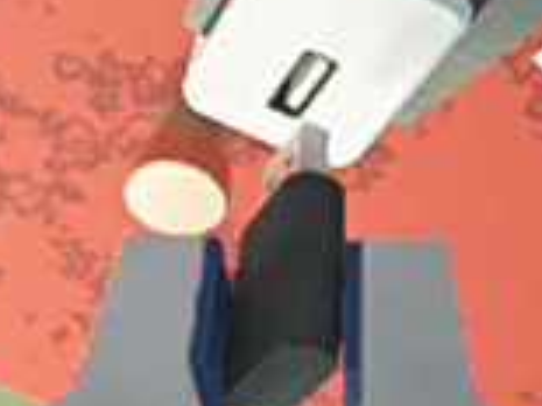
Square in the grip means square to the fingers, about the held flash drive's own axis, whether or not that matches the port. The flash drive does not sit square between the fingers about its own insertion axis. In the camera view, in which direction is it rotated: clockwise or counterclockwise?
Clockwise
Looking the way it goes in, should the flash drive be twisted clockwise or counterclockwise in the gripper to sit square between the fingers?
It should be twisted counterclockwise in the gripper.
